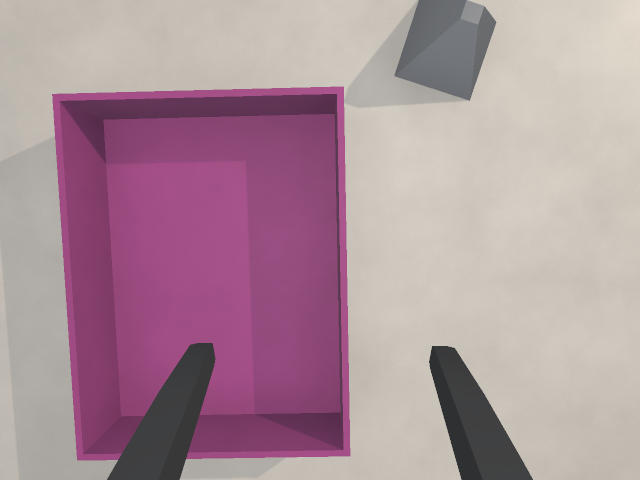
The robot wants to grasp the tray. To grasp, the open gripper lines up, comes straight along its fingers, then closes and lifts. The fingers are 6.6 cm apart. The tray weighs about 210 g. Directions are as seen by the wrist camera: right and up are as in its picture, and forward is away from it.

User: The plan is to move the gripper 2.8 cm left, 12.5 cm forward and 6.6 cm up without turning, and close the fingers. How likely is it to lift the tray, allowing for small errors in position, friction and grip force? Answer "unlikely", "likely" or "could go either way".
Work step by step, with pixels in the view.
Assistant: Open fingertips: [223, 189] and [328, 190]
Their height above the table: 2.5 cm
Way in: a finger hits the tray at [339, 214].
Answer: unlikely
